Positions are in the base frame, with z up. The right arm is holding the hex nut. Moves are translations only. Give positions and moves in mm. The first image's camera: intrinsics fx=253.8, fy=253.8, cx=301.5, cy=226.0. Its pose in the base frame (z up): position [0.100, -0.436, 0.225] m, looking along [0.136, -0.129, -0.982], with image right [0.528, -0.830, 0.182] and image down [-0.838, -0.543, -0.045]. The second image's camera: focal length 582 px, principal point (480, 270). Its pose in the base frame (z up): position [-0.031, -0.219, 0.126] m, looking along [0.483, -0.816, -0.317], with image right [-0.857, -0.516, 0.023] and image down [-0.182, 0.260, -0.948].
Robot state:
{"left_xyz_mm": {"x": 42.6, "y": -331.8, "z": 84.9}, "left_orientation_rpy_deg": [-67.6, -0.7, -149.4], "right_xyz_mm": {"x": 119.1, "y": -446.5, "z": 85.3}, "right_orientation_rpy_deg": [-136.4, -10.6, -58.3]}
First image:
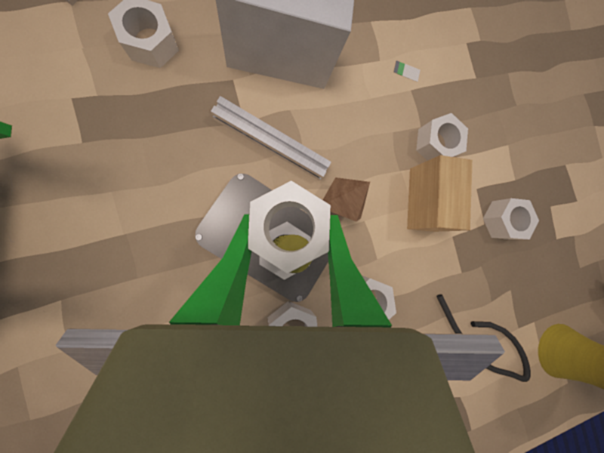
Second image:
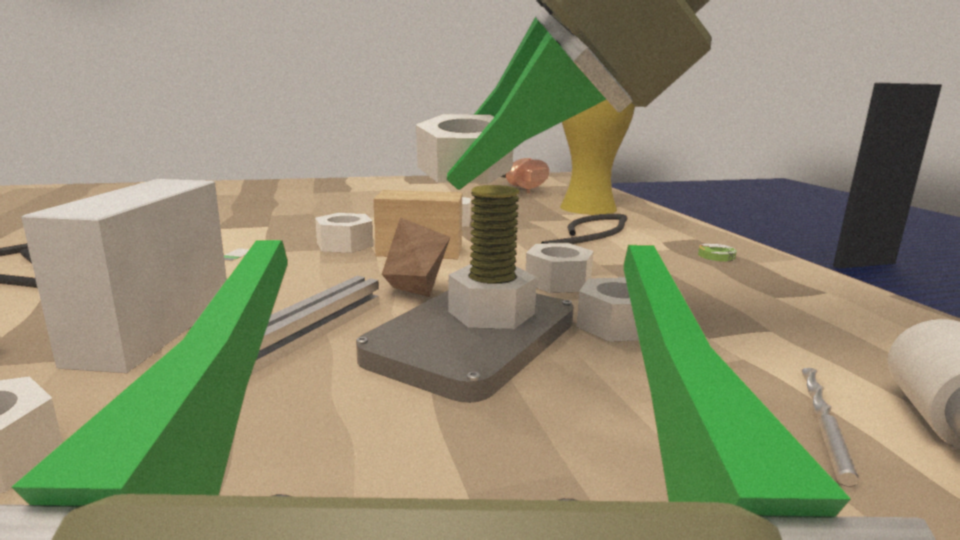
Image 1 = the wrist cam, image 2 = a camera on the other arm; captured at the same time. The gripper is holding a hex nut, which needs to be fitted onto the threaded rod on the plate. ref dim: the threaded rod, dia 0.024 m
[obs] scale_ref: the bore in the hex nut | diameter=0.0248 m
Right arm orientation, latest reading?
[-136.4, -10.6, -58.3]
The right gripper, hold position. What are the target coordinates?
{"x": 119.1, "y": -446.5, "z": 85.3}
